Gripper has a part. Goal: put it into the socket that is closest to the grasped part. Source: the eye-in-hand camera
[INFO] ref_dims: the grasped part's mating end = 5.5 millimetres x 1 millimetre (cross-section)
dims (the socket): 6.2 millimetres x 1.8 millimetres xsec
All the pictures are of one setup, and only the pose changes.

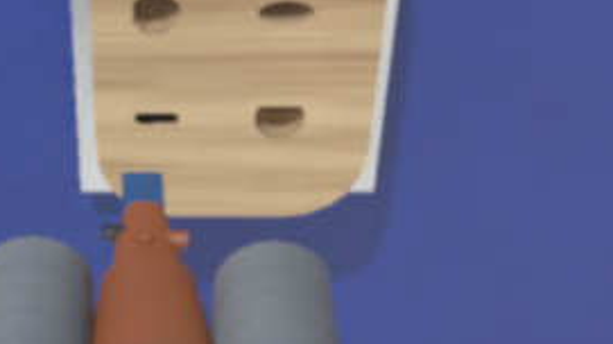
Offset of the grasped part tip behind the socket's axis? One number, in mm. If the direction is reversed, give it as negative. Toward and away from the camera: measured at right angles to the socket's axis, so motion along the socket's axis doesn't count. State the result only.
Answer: -0.1
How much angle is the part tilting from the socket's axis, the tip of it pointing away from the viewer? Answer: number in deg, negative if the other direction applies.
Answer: -2
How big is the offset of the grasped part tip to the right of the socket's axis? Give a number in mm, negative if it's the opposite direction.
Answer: -1.7
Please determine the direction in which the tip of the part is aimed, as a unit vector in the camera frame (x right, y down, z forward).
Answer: [-0.03, -0.71, 0.71]
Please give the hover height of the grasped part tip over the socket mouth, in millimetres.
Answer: 13.8

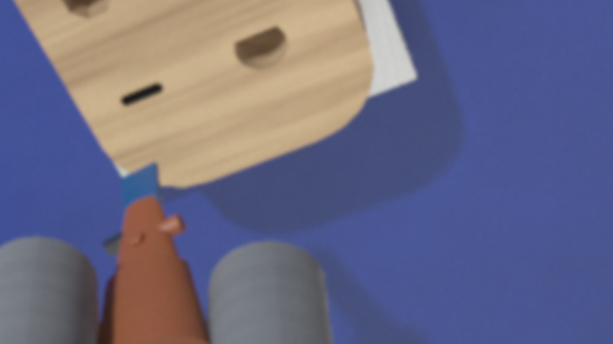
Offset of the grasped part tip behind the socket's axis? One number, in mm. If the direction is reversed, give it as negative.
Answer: 5.4
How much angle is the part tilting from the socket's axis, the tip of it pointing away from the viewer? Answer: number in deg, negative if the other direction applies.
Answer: -3
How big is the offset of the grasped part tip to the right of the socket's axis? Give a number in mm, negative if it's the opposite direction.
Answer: -0.1
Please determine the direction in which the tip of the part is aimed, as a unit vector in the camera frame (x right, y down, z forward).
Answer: [-0.04, -0.73, 0.69]
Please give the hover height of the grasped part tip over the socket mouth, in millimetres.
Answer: 10.1

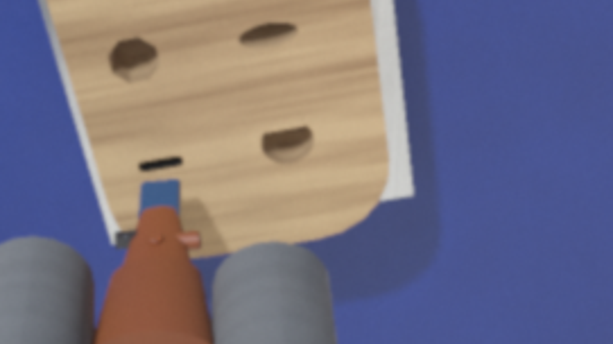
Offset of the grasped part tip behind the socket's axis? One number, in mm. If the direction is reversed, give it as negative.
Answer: 0.2
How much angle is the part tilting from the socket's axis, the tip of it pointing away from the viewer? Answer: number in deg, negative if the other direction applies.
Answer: 1
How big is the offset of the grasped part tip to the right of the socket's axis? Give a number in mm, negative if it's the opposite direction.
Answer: 0.0
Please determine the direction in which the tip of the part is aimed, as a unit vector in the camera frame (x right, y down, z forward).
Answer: [0.04, -0.66, 0.75]
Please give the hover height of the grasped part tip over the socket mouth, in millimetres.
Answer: 4.1

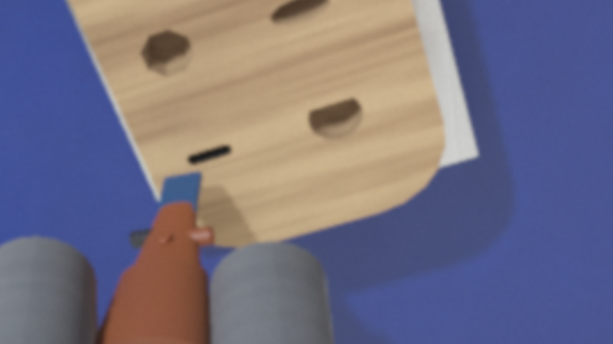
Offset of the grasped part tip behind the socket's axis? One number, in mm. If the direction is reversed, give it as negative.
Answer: 1.3
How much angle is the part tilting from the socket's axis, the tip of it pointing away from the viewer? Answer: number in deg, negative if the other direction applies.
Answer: -2
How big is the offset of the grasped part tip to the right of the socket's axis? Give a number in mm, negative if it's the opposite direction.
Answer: -3.5
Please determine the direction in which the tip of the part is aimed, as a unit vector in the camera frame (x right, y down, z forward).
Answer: [0.14, -0.70, 0.70]
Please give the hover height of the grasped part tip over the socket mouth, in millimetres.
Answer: 3.0

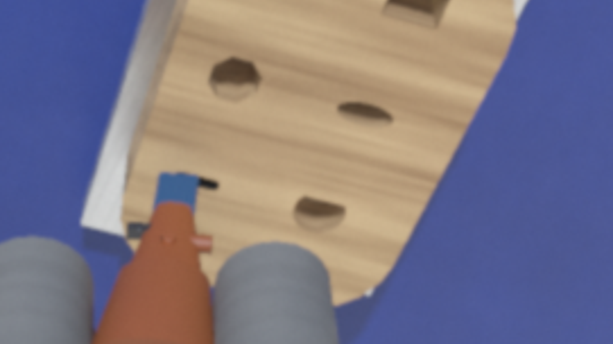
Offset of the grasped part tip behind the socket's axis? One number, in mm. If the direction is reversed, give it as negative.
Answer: -0.9
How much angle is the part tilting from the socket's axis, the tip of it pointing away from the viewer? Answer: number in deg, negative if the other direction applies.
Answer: -2
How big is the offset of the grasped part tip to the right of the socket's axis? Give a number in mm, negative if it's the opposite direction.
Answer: -2.4
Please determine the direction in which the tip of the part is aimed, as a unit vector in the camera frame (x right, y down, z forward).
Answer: [0.11, -0.70, 0.70]
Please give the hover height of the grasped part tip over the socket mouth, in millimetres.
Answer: 0.3

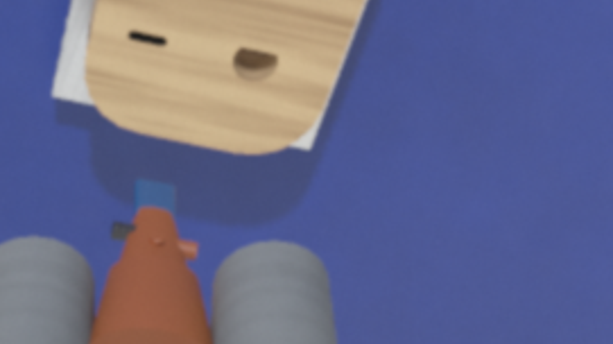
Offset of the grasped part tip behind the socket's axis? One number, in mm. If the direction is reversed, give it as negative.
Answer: 0.5
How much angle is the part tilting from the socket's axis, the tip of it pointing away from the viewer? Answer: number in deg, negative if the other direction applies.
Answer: 2
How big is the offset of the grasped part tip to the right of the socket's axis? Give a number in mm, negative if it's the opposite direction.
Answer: 1.7
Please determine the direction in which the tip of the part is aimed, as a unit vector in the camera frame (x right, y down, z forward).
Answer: [0.02, -0.65, 0.76]
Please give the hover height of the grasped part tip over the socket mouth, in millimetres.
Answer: 37.3

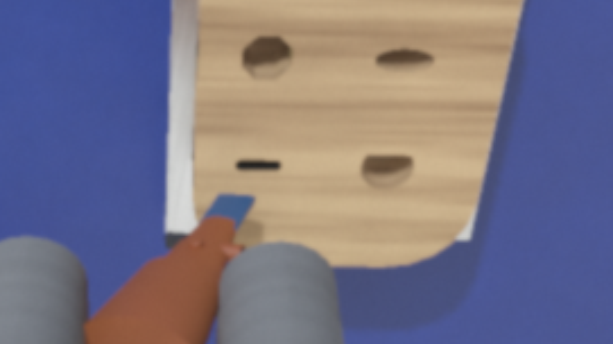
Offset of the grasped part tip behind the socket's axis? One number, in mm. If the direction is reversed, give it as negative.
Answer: 1.7
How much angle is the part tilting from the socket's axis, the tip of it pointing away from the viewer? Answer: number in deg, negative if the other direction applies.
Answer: 6
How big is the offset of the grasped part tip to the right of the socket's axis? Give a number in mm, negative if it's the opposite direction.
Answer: -3.1
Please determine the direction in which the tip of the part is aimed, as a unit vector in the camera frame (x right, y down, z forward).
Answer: [0.38, -0.58, 0.72]
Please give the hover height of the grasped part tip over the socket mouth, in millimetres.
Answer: 4.4

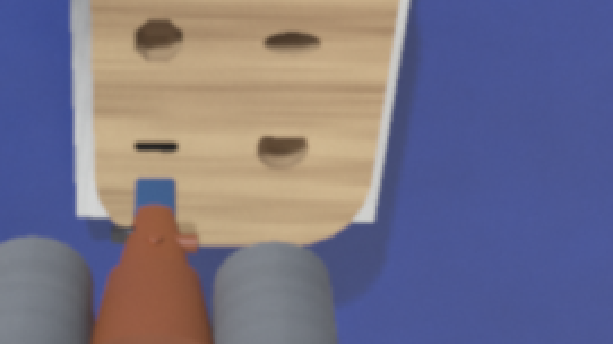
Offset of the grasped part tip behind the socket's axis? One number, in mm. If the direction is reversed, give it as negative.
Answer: 0.0
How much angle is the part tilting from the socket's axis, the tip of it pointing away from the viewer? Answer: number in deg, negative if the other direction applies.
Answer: 0
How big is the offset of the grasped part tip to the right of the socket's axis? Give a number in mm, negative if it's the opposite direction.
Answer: 0.0
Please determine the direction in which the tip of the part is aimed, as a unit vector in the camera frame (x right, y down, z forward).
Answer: [0.02, -0.68, 0.74]
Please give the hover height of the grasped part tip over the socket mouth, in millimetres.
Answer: 7.9
